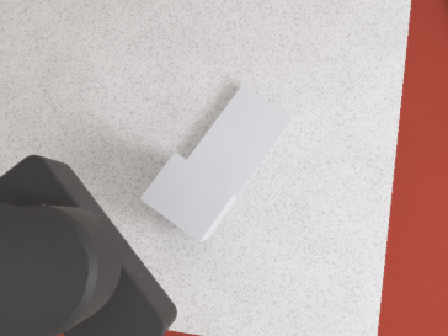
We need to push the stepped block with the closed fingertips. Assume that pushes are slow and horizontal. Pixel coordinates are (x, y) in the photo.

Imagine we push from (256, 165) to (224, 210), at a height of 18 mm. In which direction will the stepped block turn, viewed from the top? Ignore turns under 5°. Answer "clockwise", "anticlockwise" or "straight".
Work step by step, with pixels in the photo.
In the photo, it goes mostly down.
The center of mass is at (204, 183).
The push's line passes right of the center of mass.
Pushing down, right of the center of mass, turns it clockwise.
Answer: clockwise
